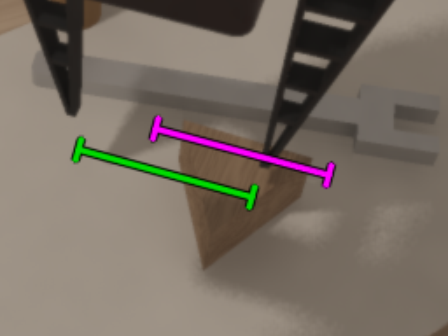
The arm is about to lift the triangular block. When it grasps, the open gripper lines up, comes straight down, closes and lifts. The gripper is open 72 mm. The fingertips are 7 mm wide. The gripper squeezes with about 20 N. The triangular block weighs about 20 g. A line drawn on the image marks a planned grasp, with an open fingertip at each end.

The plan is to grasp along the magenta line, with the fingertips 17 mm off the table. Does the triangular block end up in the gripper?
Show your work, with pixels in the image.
Open fingertips: [155, 128] and [328, 175]
Way in: clear.
The fingers overlap it by 9 mm from their tips.
Width at the pads: 52 mm
Once gripped, the pads press on it head-on.
Weight: about 20 g
Center of mass: [231, 189], 16 mm horizontally from the middle of where it's gripped
The pads can hold that.
Answer: Yes
